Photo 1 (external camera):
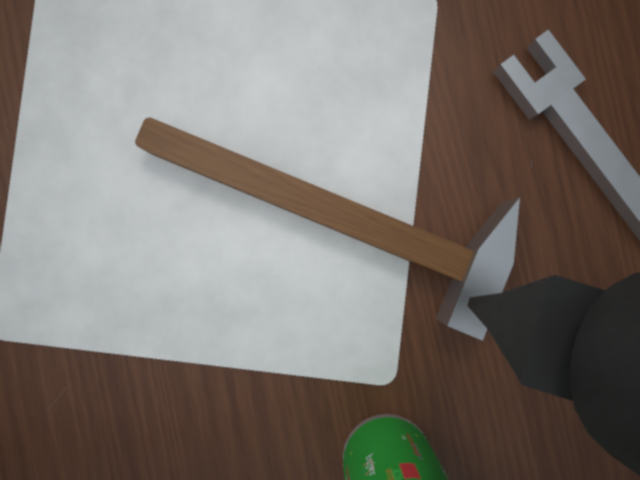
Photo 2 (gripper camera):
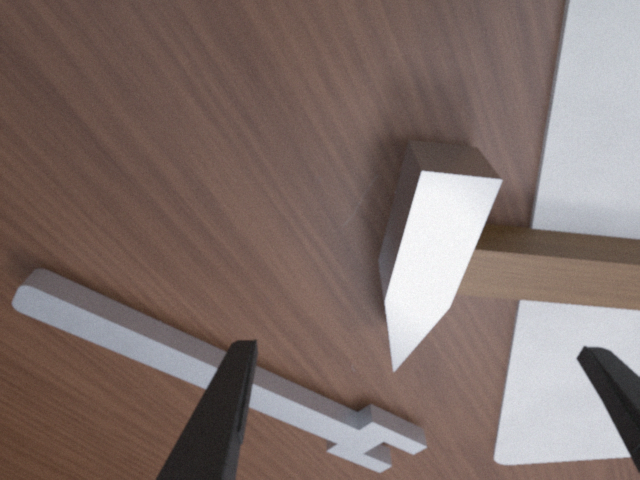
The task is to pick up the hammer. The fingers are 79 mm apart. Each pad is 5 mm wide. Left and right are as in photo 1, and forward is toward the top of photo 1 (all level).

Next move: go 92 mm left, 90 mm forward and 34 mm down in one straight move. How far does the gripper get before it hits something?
All the way
